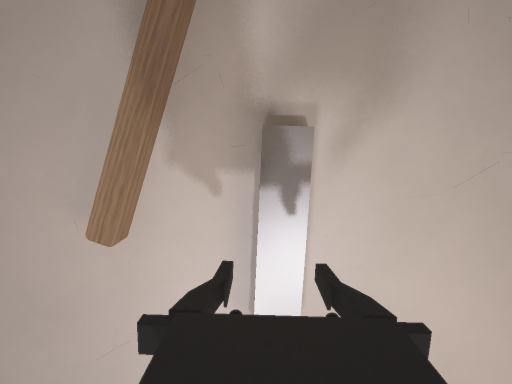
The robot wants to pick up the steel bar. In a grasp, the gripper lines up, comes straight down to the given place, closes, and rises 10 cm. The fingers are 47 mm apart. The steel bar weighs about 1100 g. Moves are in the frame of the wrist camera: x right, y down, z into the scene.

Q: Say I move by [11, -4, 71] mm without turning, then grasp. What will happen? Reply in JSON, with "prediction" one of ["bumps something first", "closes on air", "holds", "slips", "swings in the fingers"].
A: {"prediction": "holds"}

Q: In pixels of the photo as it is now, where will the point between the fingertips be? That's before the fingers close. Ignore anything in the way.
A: [280, 240]

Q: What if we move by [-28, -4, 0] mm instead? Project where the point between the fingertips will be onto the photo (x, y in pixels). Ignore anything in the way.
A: [225, 263]

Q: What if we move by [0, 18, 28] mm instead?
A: [271, 284]

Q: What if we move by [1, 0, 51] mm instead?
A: [270, 250]
